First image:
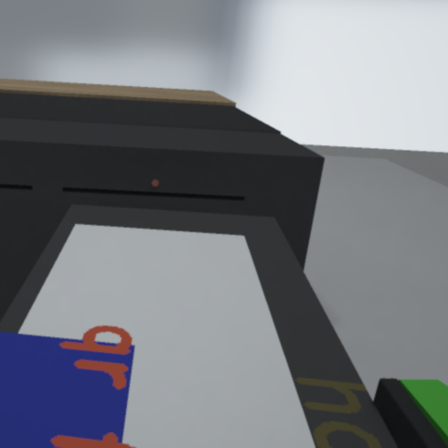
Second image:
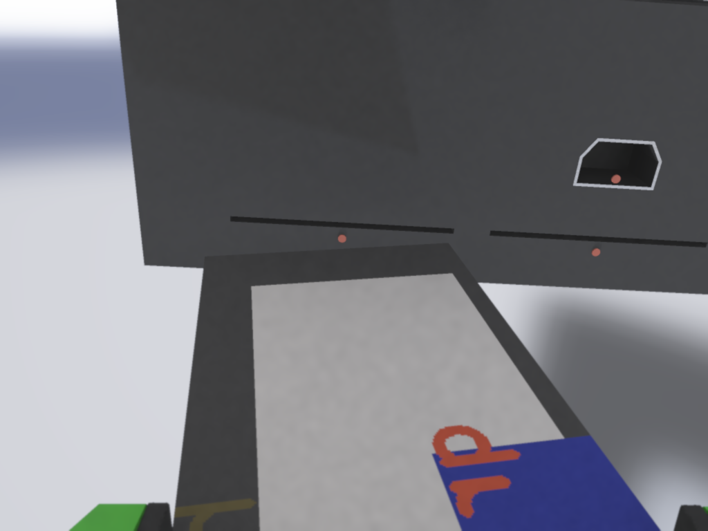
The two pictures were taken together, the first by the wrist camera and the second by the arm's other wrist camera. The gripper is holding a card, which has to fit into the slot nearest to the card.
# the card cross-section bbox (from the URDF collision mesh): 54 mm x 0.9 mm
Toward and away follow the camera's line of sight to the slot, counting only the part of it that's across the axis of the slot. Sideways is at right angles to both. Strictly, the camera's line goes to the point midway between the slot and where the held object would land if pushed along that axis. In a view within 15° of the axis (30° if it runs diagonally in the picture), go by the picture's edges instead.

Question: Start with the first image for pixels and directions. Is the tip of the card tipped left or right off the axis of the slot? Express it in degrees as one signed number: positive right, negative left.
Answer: 8

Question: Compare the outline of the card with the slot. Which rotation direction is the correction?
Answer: Clockwise

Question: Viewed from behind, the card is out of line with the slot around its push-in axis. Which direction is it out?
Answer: Counterclockwise

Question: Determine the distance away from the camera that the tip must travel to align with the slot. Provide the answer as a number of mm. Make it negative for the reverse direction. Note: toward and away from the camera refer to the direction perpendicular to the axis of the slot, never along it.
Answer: -1.1

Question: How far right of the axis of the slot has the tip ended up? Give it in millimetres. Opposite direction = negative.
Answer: 2.3

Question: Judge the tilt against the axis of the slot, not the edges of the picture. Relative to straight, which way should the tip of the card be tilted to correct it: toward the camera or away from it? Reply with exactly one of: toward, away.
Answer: toward
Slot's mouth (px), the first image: (154, 194)
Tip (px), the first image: (170, 211)
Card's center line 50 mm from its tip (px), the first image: (167, 308)
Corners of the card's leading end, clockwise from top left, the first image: (77, 204), (268, 216), (268, 219), (77, 207)
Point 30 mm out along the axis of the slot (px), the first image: (169, 233)
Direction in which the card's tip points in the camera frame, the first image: [0.14, -0.27, 0.95]
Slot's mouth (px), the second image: (342, 225)
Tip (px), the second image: (330, 250)
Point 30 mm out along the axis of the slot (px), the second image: (341, 284)
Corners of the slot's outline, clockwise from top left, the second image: (234, 216), (450, 228), (449, 233), (234, 221)
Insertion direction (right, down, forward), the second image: [-0.01, -0.45, 0.89]
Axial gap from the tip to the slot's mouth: 14.9 mm
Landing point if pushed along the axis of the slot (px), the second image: (332, 224)
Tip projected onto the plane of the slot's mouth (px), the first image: (162, 194)
